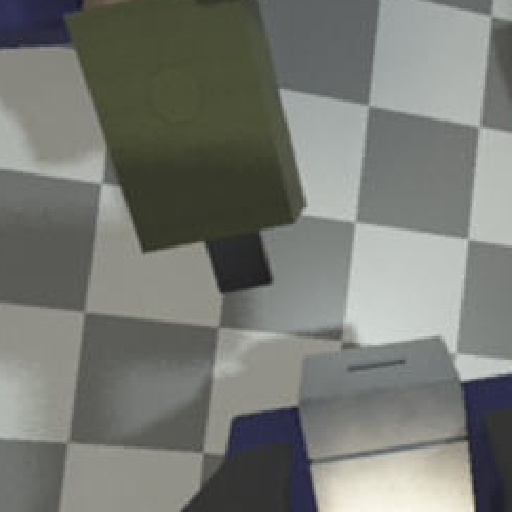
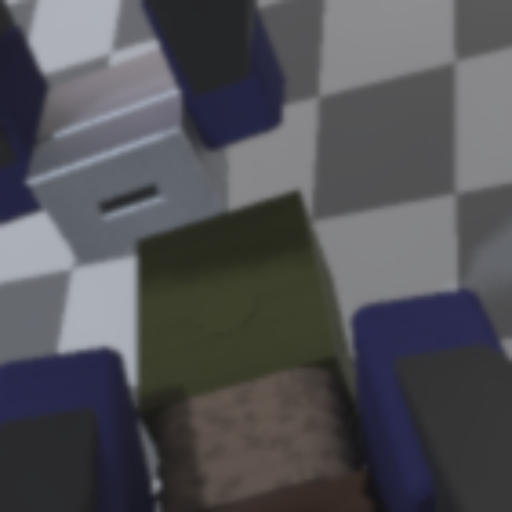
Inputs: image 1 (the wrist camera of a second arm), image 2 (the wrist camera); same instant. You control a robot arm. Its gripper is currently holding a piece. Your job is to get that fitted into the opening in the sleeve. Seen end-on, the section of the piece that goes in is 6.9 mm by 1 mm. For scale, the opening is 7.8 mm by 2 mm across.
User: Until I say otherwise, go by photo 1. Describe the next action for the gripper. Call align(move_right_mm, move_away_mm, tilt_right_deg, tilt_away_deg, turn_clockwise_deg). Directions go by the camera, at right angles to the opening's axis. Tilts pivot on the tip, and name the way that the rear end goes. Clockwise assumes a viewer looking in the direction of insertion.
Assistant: align(14.7, 0.8, 4, 0, -4)
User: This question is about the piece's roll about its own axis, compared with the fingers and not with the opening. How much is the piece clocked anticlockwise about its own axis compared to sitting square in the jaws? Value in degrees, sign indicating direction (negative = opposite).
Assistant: 12
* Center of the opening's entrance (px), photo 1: (375, 363)
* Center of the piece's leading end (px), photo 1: (247, 288)
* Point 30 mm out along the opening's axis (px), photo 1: (342, 136)
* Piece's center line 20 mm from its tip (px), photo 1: (201, 123)
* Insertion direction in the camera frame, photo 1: [0.13, 0.93, 0.33]
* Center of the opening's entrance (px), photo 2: (128, 201)
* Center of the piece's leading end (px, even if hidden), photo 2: (231, 217)
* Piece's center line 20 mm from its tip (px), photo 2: (246, 337)
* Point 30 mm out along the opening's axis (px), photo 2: (109, 372)
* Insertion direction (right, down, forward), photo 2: [-0.01, -0.58, 0.81]
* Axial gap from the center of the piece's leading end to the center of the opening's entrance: 13.6 mm
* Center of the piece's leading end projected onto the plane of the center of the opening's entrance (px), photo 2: (230, 150)
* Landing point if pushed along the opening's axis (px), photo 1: (268, 386)
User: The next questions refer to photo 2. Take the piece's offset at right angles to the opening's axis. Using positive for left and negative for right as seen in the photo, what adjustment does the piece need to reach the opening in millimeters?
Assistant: +12.1 mm
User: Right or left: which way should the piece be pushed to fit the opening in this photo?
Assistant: It should be pushed to the left.
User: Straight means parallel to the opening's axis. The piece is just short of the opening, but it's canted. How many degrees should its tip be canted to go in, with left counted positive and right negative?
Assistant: -3°
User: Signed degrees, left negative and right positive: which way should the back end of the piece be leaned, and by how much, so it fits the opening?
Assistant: -3°
